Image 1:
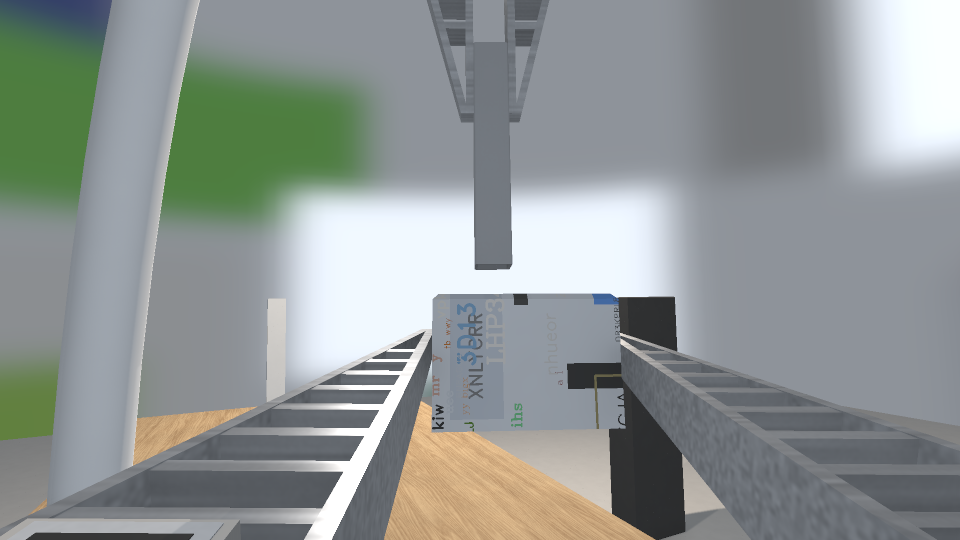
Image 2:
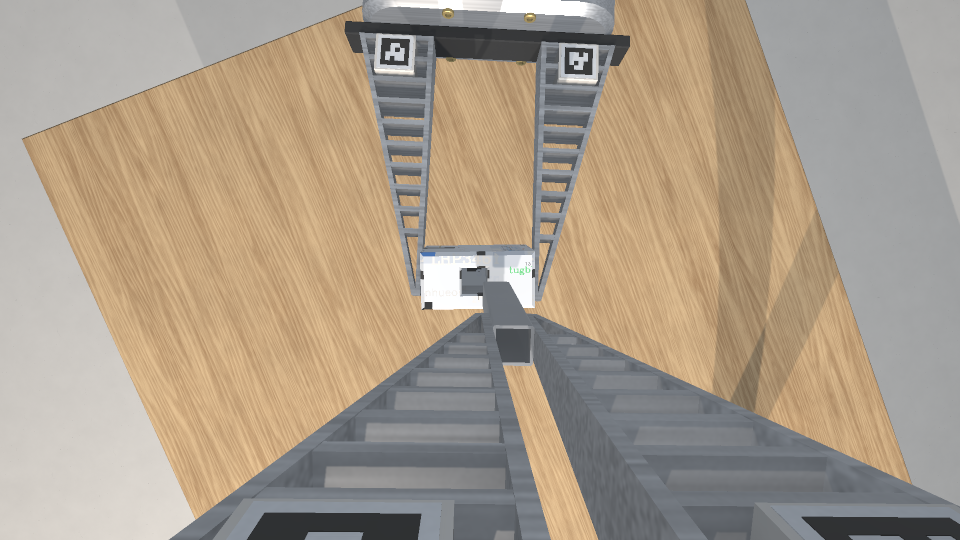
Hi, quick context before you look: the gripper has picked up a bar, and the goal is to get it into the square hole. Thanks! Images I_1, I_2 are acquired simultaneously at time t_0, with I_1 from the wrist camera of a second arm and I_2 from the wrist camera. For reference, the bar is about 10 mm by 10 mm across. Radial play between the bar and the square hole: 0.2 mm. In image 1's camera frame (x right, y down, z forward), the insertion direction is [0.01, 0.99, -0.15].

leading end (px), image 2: (496, 294)
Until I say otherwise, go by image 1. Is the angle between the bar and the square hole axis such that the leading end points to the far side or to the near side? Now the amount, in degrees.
0.0 degrees
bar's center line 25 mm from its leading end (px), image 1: (491, 180)
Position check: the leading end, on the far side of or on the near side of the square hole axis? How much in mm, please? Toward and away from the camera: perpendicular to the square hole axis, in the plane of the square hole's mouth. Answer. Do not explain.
3 mm to the far side
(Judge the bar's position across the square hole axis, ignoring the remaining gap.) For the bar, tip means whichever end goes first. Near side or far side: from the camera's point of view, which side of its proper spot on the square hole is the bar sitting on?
Far side
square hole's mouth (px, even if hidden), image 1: (523, 297)
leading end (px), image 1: (492, 266)
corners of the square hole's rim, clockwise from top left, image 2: (461, 268), (487, 268), (487, 293), (461, 294)
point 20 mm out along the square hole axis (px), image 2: (475, 290)
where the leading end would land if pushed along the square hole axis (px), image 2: (494, 290)
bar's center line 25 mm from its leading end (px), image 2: (500, 309)
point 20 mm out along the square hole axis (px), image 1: (522, 224)
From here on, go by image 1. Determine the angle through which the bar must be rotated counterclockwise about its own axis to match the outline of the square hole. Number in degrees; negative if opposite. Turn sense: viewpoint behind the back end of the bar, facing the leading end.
+2.1
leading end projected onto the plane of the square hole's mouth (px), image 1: (493, 299)
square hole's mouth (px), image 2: (474, 281)
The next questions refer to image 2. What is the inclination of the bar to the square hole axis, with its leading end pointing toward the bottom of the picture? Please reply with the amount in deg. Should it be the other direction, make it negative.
0.0
